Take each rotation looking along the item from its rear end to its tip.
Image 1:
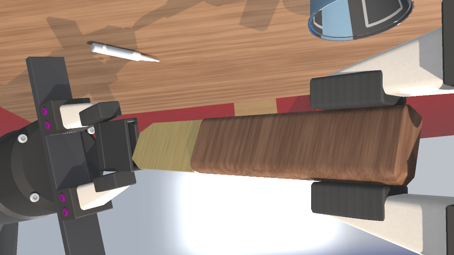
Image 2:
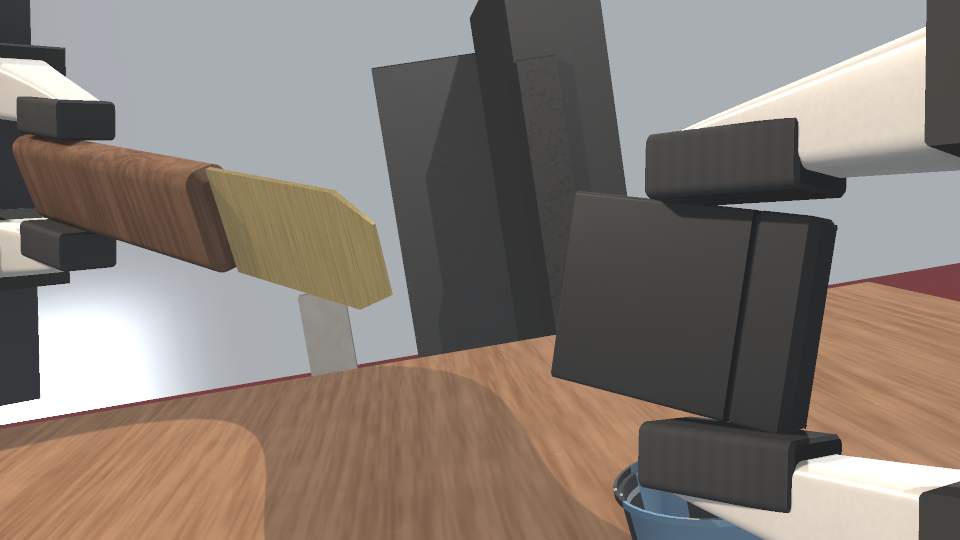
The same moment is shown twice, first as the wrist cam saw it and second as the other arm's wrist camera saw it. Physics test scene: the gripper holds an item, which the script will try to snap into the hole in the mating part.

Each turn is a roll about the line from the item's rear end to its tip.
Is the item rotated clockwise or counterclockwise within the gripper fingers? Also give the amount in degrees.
20° clockwise

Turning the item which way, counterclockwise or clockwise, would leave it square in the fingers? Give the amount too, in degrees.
20° counterclockwise
